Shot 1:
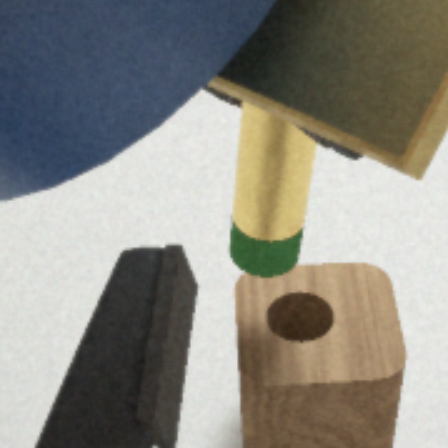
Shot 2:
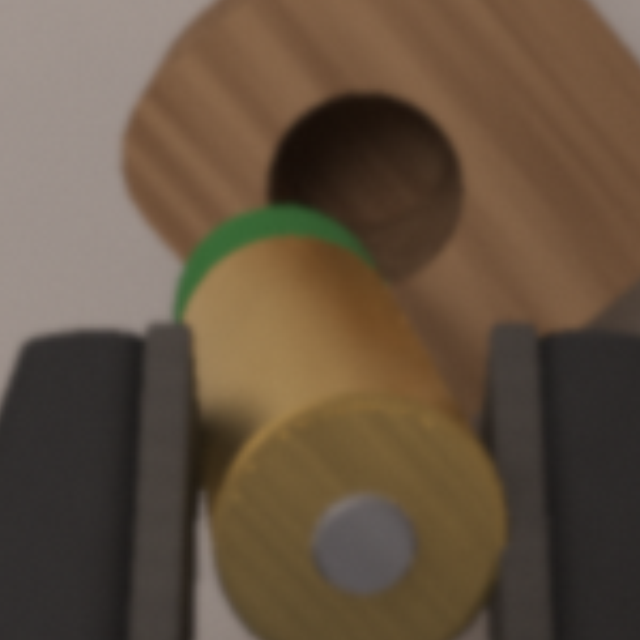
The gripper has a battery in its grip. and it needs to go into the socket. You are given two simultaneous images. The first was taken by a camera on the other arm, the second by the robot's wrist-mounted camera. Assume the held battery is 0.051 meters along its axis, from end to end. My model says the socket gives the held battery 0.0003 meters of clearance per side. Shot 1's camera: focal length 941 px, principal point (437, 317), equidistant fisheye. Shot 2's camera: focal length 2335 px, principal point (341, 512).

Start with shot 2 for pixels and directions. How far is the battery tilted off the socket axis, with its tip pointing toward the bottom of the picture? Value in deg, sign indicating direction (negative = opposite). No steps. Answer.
0

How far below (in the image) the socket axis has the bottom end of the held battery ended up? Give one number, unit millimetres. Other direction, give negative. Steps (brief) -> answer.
Tip at (278, 310), socket at (364, 191)
Gap along the axis ≈ 19.1 mm
Pushed straight in, it lands at (285, 253)
Its miss has a component of 62.5 px toward the bottom of the picture
Scale that way ≈ 13.17 px/mm
Offset = 62.5 / 13.17 = 4.7 mm
Answer: 4.7

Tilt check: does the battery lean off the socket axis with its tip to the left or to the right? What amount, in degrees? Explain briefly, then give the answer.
Tip at (278, 310)
50 mm back along its center line: (362, 539)
If it were straight, that would be at (251, 546)
The difference has a component of 110.7 px to the right
At about 21.11 px/mm, that's 110.7 / 21.11 = 5.2 mm
Its back end leans asin(5.2 / 50) = 6° that way, so its tip points to the left
Answer: 6° left

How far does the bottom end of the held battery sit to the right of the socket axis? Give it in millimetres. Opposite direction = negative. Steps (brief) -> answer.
Tip at (278, 310), socket at (364, 191)
Gap along the axis ≈ 19.1 mm
Pushed straight in, it lands at (285, 253)
Its miss has a component of 79.8 px to the left
Scale that way ≈ 13.3 px/mm
Offset = 79.8 / 13.3 = 6.0 mm
Answer: -6.0
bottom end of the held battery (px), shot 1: (264, 252)
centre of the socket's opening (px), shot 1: (300, 316)
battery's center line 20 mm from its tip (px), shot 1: (273, 179)
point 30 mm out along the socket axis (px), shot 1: (303, 211)
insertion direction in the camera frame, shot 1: [-0.12, 0.68, 0.72]
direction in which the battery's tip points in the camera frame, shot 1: [-0.21, 0.63, 0.74]
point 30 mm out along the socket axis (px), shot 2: (369, 274)
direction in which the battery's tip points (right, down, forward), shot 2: [-0.10, -0.30, 0.95]
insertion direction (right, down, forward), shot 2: [0.00, -0.31, 0.95]
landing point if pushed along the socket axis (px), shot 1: (265, 317)

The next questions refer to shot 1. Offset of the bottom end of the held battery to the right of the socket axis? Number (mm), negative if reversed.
-7.6

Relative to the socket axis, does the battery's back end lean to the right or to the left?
right

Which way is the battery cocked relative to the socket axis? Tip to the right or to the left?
left

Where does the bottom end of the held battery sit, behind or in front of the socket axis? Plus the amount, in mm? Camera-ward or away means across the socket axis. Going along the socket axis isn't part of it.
0.2 mm in front
